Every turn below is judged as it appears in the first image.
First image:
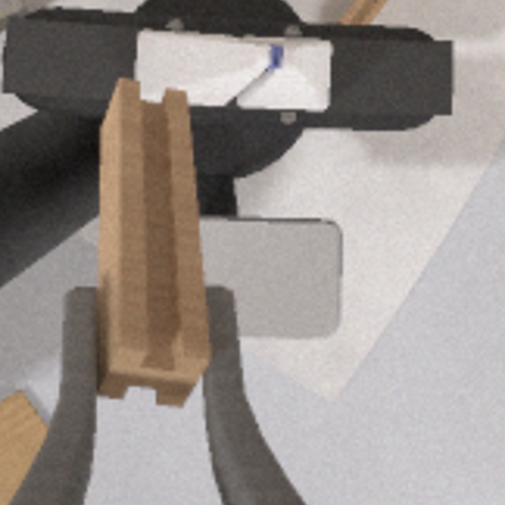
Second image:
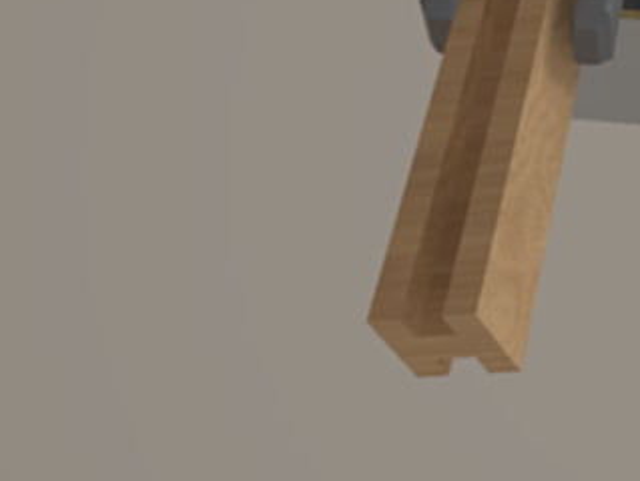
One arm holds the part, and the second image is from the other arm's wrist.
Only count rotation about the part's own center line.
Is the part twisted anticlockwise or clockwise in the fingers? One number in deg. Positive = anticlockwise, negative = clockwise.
-15
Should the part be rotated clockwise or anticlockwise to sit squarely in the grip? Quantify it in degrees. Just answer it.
15 degrees anticlockwise
